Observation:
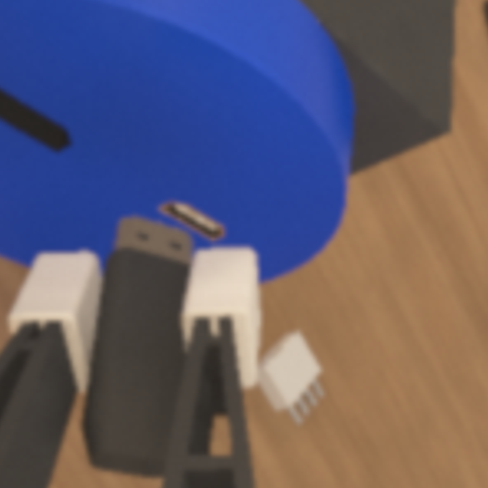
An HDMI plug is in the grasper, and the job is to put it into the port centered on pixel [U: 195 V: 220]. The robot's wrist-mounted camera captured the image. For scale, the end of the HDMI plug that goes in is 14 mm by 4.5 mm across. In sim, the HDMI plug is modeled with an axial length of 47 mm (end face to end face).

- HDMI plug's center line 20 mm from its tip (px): [147, 319]
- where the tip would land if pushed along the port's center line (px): [171, 157]
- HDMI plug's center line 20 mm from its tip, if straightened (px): [137, 327]

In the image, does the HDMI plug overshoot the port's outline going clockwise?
No.

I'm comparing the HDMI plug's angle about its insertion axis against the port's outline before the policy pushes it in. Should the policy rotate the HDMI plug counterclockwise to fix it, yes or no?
No.

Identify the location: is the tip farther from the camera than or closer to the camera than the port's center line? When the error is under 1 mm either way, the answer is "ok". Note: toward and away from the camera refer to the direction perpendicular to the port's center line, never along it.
closer

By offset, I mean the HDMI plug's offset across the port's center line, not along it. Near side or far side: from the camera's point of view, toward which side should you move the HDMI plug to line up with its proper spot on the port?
Far side

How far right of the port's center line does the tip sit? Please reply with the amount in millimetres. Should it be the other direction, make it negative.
-7.0

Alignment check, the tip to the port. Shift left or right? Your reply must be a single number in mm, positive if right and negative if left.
+7.0
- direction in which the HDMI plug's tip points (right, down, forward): [-0.03, -0.84, 0.54]

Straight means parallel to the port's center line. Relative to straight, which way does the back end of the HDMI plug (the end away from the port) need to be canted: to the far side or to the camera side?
Far side

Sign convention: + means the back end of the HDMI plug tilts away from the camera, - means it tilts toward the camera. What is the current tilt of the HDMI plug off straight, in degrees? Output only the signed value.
-10
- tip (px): [157, 230]

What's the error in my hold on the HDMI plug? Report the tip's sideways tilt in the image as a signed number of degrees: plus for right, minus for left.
-4°

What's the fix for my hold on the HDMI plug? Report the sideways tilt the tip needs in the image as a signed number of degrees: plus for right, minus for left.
4°
